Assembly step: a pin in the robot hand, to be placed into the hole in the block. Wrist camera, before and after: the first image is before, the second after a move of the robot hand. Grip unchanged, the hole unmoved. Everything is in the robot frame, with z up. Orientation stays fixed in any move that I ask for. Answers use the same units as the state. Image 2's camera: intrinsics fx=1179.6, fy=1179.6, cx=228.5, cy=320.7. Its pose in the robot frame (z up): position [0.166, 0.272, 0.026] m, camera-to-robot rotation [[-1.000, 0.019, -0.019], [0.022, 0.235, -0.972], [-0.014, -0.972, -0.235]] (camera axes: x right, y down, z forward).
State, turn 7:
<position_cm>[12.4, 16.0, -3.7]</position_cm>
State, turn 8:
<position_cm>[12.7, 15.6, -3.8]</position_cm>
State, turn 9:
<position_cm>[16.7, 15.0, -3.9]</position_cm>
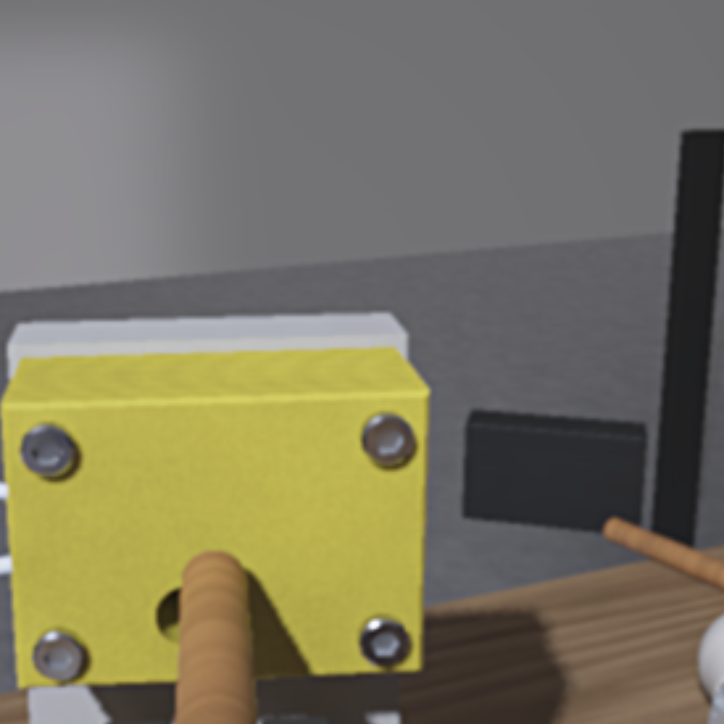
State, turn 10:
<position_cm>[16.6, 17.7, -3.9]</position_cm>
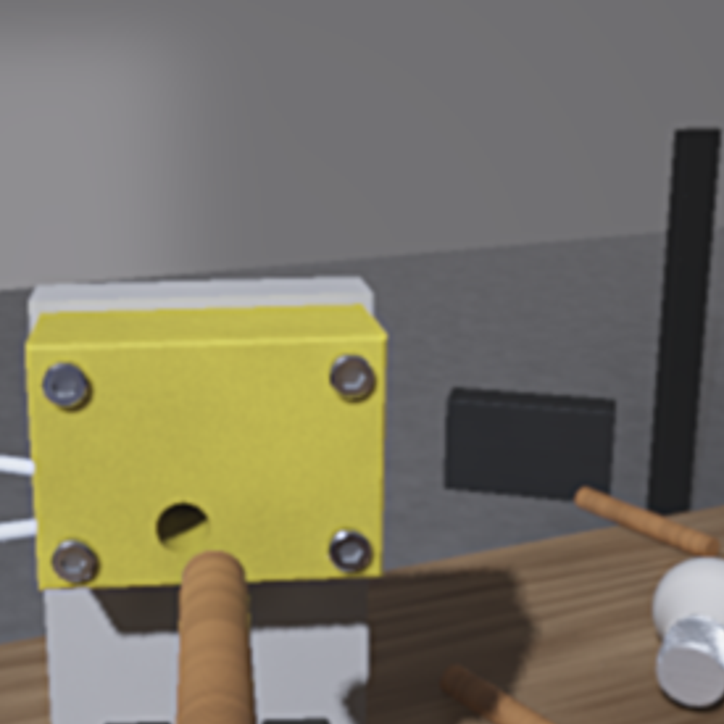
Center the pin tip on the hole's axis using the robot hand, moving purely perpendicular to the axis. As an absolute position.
[16.9, 17.7, -4.6]
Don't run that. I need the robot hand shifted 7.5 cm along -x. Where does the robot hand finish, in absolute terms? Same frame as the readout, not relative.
[9.1, 17.7, -3.9]
